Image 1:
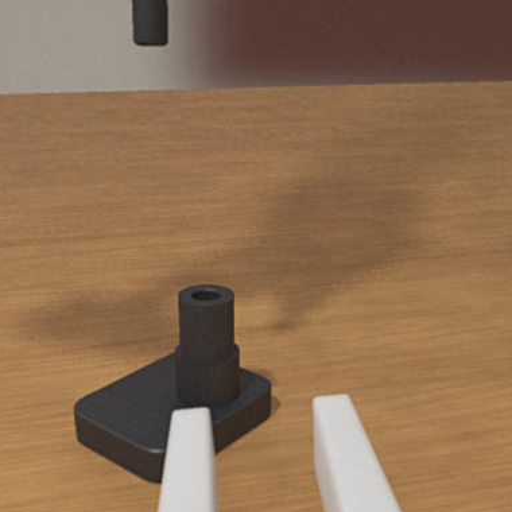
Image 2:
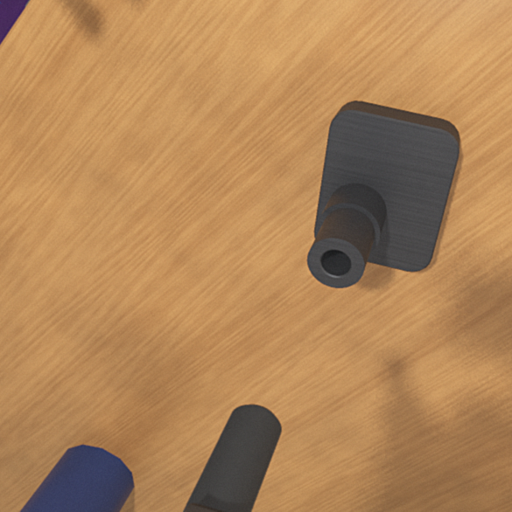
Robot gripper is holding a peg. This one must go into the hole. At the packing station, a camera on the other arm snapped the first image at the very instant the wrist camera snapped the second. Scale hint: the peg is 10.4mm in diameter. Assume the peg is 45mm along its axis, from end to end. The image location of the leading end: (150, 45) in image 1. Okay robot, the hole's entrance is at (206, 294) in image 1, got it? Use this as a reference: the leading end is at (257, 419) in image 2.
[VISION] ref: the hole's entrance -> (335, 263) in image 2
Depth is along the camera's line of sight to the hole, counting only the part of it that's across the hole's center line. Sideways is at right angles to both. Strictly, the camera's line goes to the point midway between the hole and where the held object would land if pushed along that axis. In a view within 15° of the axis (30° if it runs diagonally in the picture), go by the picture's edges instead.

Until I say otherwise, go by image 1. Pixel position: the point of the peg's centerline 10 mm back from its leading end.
(150, 8)
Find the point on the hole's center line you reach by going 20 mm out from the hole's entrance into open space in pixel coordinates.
(204, 242)
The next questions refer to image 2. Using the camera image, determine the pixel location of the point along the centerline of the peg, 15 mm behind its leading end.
(226, 491)
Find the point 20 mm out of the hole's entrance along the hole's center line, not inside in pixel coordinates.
(321, 298)
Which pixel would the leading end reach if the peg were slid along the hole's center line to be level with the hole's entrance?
(347, 213)
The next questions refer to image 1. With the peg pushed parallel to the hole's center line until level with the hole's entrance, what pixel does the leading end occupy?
(163, 311)
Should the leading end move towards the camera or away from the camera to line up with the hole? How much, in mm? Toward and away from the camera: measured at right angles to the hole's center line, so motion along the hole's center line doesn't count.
away, 14 mm
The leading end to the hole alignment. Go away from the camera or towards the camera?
away
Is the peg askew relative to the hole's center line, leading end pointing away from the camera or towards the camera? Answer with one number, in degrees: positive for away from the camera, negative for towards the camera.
-0.8
